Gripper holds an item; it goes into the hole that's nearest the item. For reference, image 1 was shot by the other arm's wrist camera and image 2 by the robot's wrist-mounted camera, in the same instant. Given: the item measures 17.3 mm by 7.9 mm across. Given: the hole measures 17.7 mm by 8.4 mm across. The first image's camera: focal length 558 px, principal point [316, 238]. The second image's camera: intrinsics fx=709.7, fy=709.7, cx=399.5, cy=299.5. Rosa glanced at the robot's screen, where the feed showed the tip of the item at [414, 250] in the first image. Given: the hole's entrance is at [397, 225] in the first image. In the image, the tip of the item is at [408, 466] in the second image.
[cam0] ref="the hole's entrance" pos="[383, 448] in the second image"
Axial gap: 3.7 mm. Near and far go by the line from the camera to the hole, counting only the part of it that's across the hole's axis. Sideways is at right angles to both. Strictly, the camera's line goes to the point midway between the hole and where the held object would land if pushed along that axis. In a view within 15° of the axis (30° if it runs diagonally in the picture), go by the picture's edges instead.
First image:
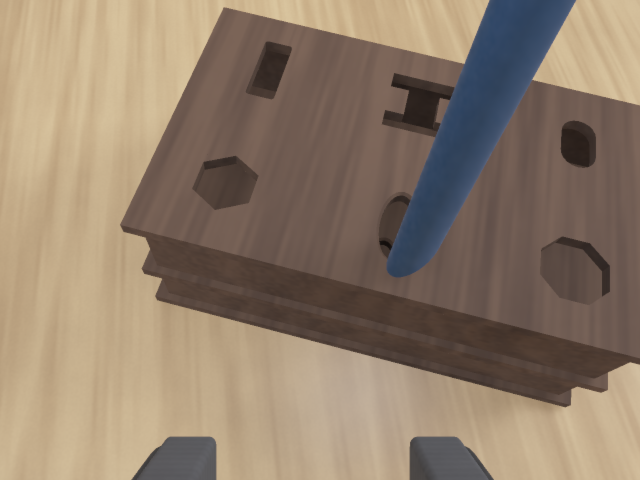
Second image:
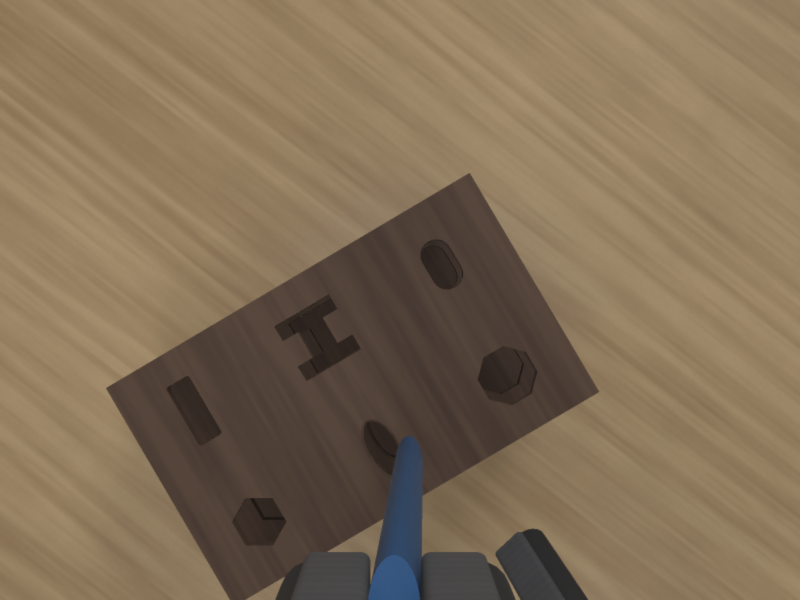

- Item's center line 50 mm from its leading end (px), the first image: [491, 88]
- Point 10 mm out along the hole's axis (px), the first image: [407, 203]
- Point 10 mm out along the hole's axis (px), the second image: [381, 456]
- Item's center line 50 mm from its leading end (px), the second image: [403, 518]
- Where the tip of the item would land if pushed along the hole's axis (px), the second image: [408, 463]
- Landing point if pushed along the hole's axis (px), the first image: [411, 257]
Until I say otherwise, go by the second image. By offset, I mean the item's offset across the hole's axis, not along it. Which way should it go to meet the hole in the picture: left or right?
Left
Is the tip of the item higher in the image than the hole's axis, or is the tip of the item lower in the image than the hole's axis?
Lower
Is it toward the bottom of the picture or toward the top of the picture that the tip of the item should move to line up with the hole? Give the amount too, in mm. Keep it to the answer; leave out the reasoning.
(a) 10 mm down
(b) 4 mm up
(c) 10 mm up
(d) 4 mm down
b
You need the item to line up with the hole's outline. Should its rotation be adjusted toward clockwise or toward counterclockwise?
It should be adjusted toward counterclockwise.
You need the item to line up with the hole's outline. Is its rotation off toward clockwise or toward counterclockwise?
It's off toward clockwise.
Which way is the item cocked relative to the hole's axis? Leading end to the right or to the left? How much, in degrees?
Right, 1°
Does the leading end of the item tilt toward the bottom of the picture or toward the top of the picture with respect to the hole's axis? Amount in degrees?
Down, 1°
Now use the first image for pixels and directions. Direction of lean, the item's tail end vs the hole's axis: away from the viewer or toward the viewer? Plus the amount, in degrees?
Away, 1°
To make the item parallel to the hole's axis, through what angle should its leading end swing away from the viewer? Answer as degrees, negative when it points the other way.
1
